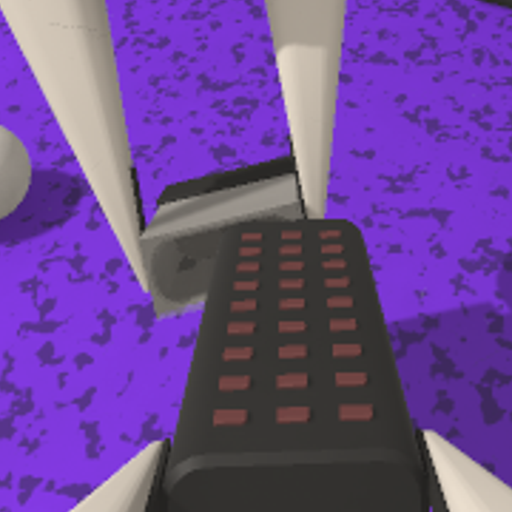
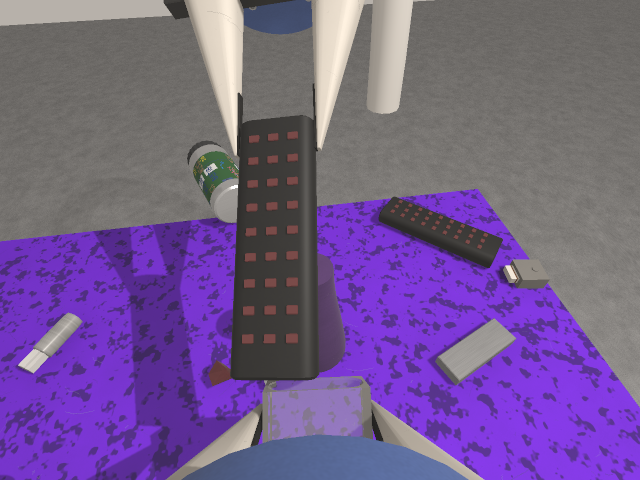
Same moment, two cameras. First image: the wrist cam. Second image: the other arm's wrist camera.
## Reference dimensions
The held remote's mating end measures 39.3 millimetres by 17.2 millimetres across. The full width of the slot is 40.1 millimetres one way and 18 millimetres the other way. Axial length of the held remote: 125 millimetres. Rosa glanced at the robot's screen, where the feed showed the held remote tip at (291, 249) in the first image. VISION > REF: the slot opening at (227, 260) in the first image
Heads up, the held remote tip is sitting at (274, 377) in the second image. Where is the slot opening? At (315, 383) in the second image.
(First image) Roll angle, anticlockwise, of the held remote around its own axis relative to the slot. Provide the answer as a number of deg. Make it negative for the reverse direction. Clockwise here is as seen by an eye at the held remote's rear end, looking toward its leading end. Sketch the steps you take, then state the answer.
Across its leading end, its midline runs from (223, 252) to (359, 247)
Matched to the slot, that would run from (225, 265) to (357, 234)
So it's rolled about 12° clockwise
Final answer: -12

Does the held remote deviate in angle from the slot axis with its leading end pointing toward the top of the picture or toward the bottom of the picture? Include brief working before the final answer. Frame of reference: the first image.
Leading end at (291, 249)
50 mm back along its center line: (292, 319)
If it were straight, that would be at (293, 303)
The difference has a component of 15.8 px toward the bottom of the picture
At about 4.56 px/mm, that's 15.8 / 4.56 = 3.5 mm
Its rear end leans asin(3.5 / 50) = 4° that way, so its leading end points toward the top of the picture
Final answer: up

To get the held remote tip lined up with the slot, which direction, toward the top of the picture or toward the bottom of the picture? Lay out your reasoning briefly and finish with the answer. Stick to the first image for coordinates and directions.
Leading end at (291, 249), slot at (227, 260)
Gap along the axis ≈ 3.0 mm
Pushed straight in, it lands at (291, 247)
Its miss has a component of 13.1 px toward the top of the picture
Scale that way ≈ 3.67 px/mm
Offset = 13.1 / 3.67 = 3.6 mm
Final answer: down
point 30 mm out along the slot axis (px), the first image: (220, 291)
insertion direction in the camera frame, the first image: [-0.03, 0.02, 1.00]
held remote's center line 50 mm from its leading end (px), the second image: (276, 266)
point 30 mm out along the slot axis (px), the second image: (313, 314)
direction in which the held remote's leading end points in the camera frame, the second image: [0.02, 0.97, -0.24]
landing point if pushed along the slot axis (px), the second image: (274, 385)
